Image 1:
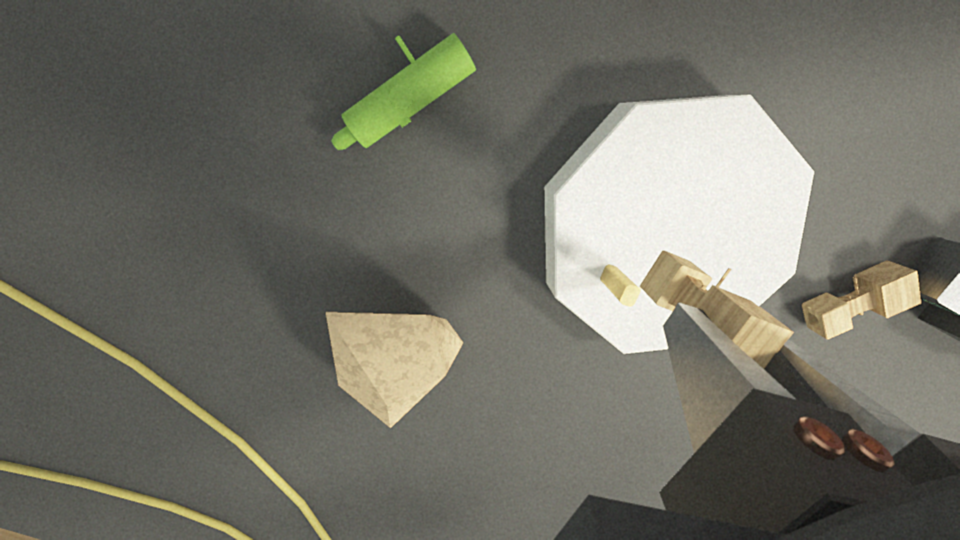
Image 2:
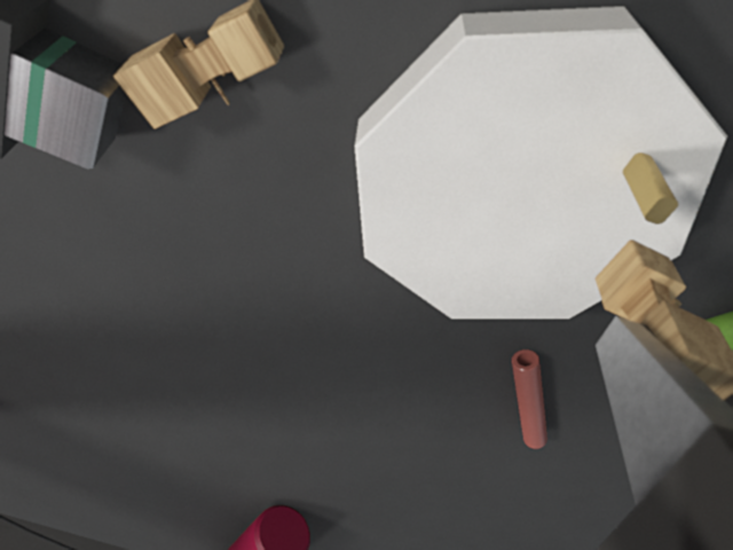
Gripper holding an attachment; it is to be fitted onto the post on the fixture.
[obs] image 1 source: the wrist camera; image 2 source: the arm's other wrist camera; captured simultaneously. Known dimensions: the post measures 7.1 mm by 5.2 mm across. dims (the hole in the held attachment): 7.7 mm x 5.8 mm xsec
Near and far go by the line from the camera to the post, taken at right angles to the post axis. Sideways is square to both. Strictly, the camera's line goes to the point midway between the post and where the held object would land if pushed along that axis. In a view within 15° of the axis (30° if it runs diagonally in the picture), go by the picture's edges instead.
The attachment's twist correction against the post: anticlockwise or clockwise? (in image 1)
The twist correction is anticlockwise.

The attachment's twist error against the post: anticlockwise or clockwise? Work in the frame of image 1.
The twist error is clockwise.

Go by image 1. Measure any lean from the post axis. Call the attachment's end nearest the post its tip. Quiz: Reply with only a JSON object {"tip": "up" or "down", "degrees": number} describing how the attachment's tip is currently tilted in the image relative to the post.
{"tip": "up", "degrees": 2.6}

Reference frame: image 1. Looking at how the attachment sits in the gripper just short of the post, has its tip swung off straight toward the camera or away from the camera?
Its tip has swung 6.1° toward the camera.

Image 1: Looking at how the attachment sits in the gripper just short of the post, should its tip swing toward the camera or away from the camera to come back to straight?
Its tip should swing 6.1° away from the camera.

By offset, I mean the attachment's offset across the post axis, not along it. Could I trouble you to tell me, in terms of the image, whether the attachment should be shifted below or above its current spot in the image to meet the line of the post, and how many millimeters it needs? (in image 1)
Below, 11.6 mm

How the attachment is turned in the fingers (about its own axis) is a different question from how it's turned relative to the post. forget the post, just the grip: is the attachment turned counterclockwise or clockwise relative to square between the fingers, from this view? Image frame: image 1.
clockwise
